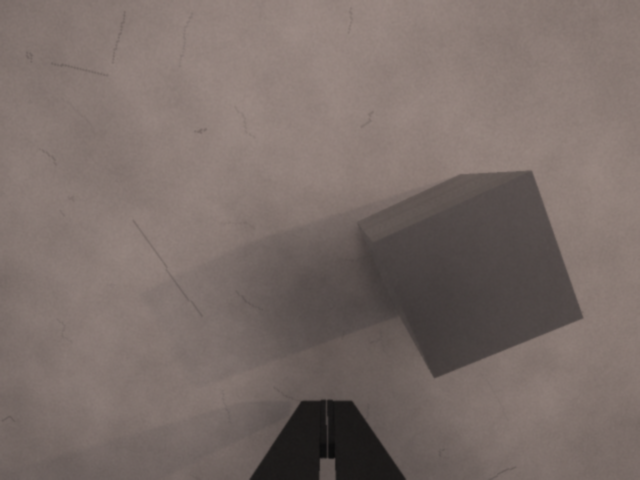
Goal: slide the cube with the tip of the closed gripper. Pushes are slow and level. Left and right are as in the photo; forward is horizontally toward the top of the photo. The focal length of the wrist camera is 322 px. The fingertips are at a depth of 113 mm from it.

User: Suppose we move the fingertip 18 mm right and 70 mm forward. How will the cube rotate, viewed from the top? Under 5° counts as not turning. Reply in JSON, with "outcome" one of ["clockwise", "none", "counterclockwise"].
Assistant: {"outcome": "clockwise"}
